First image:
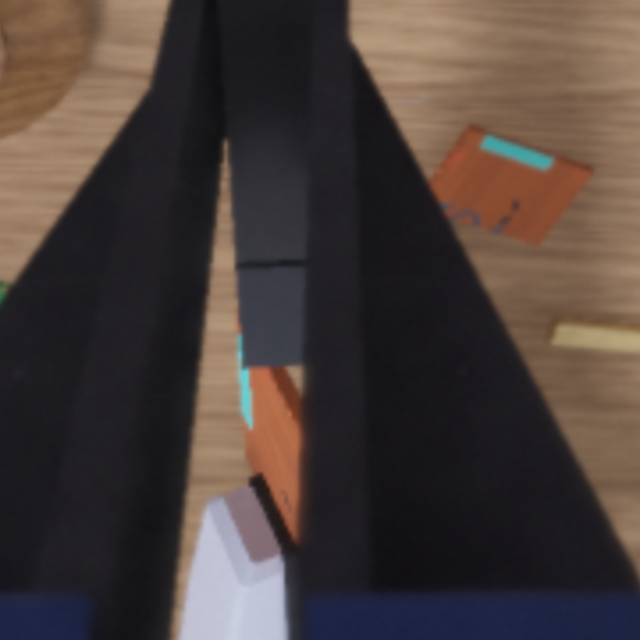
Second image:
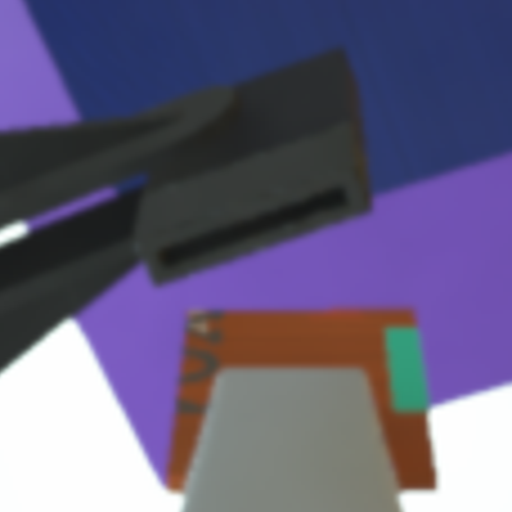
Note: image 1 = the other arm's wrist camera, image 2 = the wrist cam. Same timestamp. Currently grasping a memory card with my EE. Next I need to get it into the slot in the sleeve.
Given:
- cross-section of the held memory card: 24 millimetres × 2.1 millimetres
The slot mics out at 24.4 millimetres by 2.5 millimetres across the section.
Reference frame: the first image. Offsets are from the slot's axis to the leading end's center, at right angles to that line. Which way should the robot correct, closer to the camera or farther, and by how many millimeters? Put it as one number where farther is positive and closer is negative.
-6.2 mm
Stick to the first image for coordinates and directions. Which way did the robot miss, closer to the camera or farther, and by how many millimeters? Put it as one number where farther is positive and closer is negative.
+6.2 mm
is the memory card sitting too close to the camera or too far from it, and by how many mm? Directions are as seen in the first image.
too far from the camera, 6.2 mm
